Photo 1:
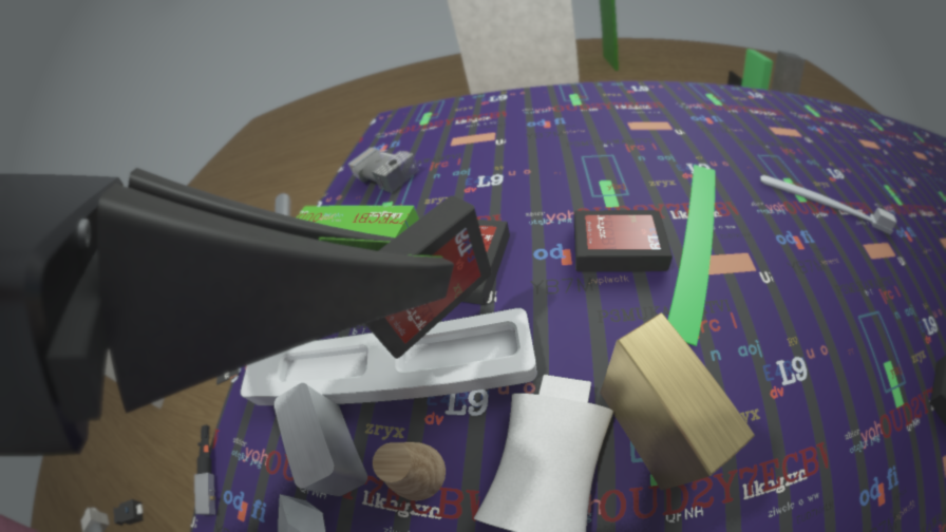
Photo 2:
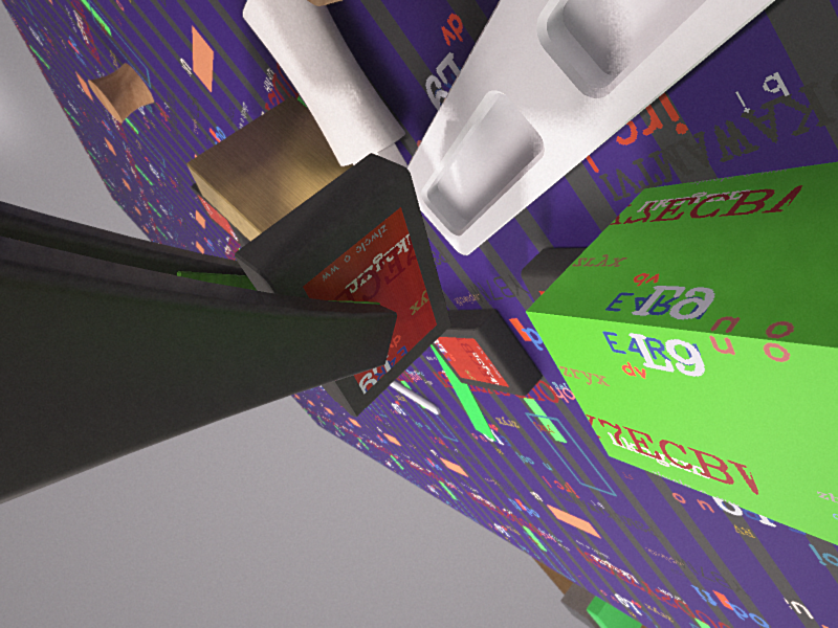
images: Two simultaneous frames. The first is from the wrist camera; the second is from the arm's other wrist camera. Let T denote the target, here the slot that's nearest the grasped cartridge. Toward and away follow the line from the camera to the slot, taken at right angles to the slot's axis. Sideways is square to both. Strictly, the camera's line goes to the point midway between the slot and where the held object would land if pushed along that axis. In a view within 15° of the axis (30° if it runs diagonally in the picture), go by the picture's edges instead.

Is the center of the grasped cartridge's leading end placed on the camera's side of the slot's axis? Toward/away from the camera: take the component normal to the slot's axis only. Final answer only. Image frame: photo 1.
No

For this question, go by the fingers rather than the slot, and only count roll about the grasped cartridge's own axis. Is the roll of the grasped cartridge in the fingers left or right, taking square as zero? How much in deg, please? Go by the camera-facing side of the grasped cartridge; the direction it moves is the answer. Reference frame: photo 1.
Left, 6°

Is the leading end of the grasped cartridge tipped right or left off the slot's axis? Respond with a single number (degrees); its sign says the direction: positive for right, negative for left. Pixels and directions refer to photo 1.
0

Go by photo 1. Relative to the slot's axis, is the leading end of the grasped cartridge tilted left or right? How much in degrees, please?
0°

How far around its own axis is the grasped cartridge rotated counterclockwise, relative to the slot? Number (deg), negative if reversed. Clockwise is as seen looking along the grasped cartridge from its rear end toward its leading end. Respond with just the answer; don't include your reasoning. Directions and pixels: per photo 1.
40
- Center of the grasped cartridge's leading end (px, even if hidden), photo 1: (437, 307)
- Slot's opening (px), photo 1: (455, 347)
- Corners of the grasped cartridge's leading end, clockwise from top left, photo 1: (380, 341), (472, 260), (492, 273), (397, 359)
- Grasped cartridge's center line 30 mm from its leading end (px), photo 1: (411, 257)
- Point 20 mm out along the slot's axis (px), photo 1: (442, 325)
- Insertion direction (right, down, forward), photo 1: [0.21, 0.64, 0.74]
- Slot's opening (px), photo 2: (471, 176)
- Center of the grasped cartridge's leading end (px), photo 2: (416, 249)
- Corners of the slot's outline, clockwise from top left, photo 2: (495, 89), (545, 147), (455, 235), (421, 197)
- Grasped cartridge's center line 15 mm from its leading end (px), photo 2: (372, 287)
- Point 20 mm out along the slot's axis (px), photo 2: (419, 220)
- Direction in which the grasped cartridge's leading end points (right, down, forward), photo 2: [0.69, -0.64, 0.34]
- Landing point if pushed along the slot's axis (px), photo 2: (485, 190)
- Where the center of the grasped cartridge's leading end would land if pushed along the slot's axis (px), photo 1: (453, 338)

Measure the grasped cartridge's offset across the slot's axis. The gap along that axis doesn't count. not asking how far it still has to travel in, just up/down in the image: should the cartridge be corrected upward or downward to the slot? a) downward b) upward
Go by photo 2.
b

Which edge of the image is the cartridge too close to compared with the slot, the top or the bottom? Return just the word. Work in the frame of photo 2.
bottom
